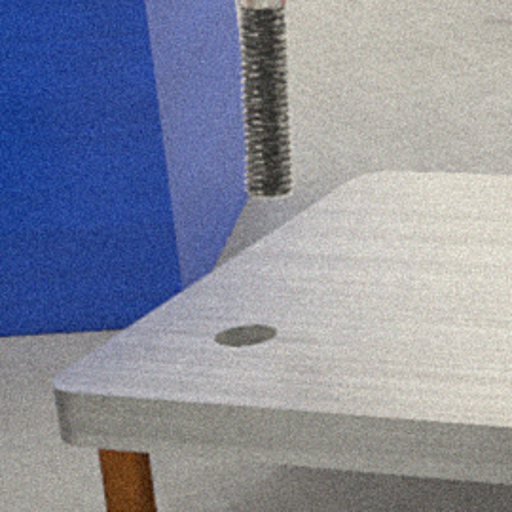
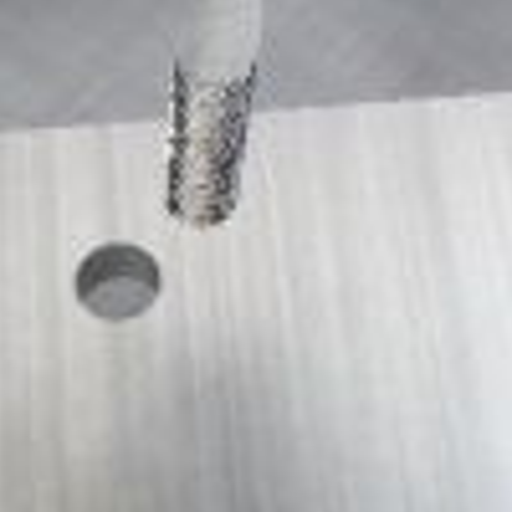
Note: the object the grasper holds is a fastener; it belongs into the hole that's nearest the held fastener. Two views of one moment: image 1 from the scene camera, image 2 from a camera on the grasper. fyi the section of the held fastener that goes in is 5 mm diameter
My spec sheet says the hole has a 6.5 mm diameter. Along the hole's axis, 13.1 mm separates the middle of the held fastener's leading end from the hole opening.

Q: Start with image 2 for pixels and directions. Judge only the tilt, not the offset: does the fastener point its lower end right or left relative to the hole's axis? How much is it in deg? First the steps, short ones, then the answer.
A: Lower end at (200, 199)
20 mm back along its center line: (216, 42)
If it were straight, that would be at (194, 28)
The difference has a component of 19.9 px right
At about 17.36 px/mm, that's 19.9 / 17.36 = 1.1 mm
Its back end leans asin(1.1 / 20) = 3° that way, so its lower end points left
=> Left, 3°
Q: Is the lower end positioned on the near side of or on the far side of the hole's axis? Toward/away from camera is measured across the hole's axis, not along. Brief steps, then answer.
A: Image 2: lower end at (200, 199), hole at (118, 281)
Image 1: lower end at (269, 193), hole at (245, 335)
Let g be the gap along the axis, d the offset away from image 2's camera, and s the offset to the right in image 2
s ≈ 6.2 mm
In image 2 it looks 4.7 mm out along the axis: 0.46 g + 0.89 d - 0.05 s = 4.7
In image 1 it looks 14.0 mm out along the axis: 0.95 g + 0.17 d + 0.28 s = 14.0
Solving: g = 13.1 mm, d = -1.1 mm
=> Near side
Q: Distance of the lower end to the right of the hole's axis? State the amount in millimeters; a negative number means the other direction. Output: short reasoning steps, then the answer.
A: Lower end at (200, 199), hole at (118, 281)
Gap along the axis ≈ 13.1 mm
Pushed straight in, it lands at (203, 287)
Its miss has a component of 84.3 px right
Scale that way ≈ 13.62 px/mm
Offset = 84.3 / 13.62 = 6.2 mm
=> 6.2
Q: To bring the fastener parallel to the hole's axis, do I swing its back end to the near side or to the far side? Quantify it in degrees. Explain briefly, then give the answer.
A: If it were straight, the fastener would be seen about 30° from end-on
It's seen about 27° from end-on
Its back end leans 30 - 27 = 3° to the near side, so its lower end points to the far side
=> Far side, 3°
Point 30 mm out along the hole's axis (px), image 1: (210, 46)
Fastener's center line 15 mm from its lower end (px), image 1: (264, 47)
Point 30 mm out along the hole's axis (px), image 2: (89, 51)
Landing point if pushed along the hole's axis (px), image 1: (284, 315)
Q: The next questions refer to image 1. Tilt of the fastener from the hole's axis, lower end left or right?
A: Left
